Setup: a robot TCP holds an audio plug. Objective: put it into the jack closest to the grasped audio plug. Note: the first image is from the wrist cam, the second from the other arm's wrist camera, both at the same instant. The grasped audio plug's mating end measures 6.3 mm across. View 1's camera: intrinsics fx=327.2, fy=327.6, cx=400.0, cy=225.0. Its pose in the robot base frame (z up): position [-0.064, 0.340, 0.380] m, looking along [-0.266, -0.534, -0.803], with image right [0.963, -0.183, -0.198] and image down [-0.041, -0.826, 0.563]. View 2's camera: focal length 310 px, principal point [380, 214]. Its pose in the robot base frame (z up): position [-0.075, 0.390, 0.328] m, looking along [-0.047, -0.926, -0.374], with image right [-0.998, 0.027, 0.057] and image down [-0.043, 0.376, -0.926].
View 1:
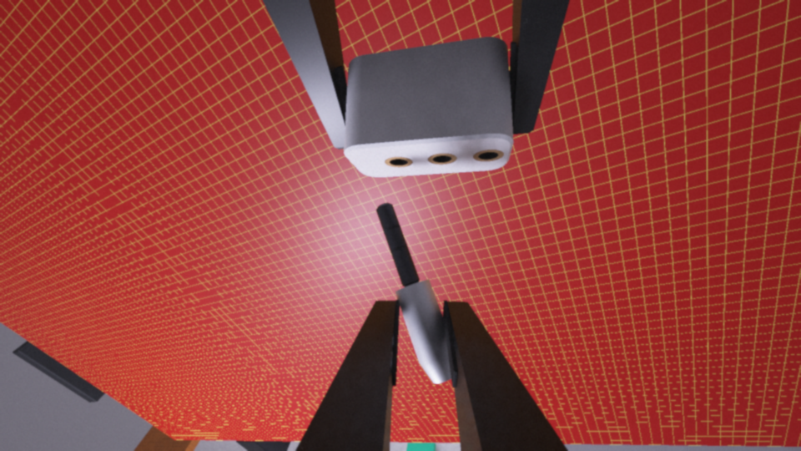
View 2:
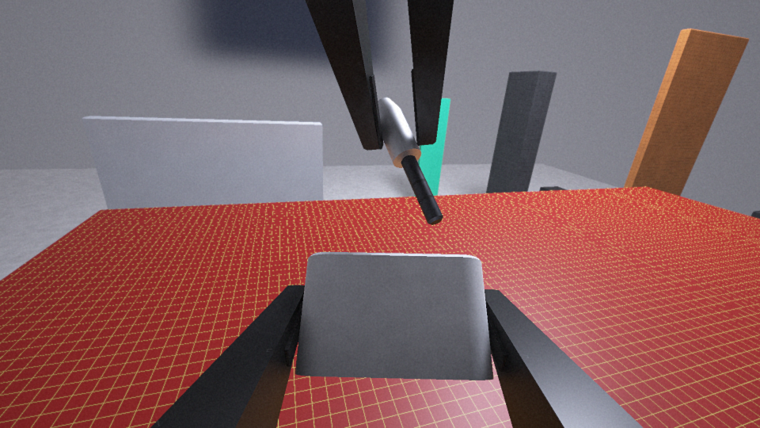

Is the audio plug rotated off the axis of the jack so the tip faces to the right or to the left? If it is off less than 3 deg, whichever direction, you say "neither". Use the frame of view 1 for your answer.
left
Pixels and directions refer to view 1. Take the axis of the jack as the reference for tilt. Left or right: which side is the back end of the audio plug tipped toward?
Right
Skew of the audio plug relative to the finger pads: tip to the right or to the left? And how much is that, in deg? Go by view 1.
20 deg left
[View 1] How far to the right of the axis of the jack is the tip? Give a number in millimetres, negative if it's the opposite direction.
-5.2
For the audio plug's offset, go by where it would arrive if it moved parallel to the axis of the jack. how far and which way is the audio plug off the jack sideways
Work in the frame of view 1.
5.2 mm left
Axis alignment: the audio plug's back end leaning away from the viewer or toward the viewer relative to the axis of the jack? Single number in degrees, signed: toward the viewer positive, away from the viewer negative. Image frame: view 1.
+3
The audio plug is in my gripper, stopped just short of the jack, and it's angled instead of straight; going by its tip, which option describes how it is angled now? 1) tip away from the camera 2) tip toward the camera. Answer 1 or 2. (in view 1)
1
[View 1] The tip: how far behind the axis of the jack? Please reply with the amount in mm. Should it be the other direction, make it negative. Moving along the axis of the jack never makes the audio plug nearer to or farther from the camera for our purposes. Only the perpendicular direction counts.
+1.1
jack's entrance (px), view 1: [398, 162]
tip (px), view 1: [383, 205]
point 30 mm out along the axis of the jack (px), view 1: [397, 243]
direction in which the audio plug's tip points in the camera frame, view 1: [-0.33, -0.92, 0.22]
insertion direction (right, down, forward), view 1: [0.01, -0.98, 0.20]
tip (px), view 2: [436, 222]
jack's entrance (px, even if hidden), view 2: [423, 264]
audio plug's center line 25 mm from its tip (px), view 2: [411, 168]
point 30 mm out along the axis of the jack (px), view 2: [420, 188]
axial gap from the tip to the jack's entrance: 16.0 mm
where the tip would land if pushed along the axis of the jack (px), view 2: [438, 264]
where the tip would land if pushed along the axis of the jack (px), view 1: [384, 163]
